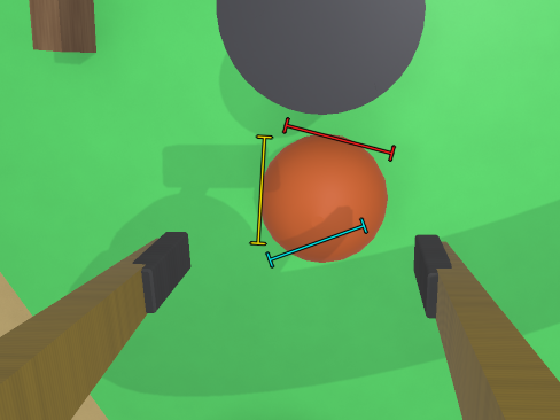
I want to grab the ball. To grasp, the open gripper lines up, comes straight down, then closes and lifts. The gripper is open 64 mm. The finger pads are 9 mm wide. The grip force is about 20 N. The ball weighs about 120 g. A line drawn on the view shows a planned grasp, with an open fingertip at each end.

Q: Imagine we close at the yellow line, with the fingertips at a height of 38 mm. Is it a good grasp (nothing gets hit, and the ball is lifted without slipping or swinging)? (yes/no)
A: no
